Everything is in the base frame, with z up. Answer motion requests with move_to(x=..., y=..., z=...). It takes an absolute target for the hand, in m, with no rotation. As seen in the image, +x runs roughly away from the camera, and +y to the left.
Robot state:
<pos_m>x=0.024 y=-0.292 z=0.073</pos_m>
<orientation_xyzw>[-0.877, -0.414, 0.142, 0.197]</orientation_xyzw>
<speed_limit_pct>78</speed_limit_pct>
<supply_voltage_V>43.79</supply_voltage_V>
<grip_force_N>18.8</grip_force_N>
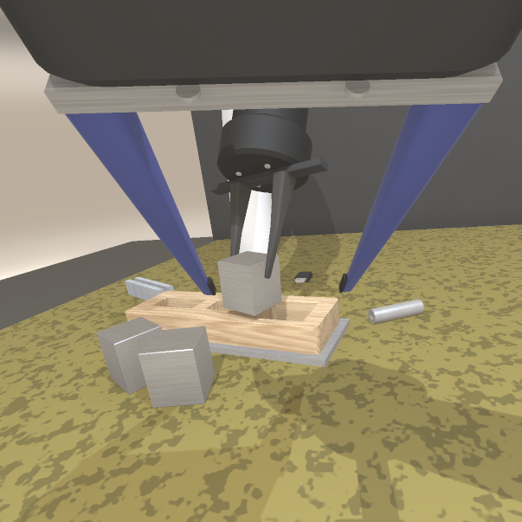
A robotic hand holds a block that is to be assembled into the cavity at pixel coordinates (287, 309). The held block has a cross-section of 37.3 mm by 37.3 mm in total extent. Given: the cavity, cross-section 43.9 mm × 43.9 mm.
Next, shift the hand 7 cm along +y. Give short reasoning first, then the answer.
Now at x=0.024 y=-0.292 z=0.073
Move by x=0.000 y=0.070 z=0.000
x: 0.024 + 0.000 = 0.024
y: -0.292 + 0.070 = -0.222
z: 0.073 + 0.000 = 0.073
Answer: move_to(x=0.024, y=-0.222, z=0.073)
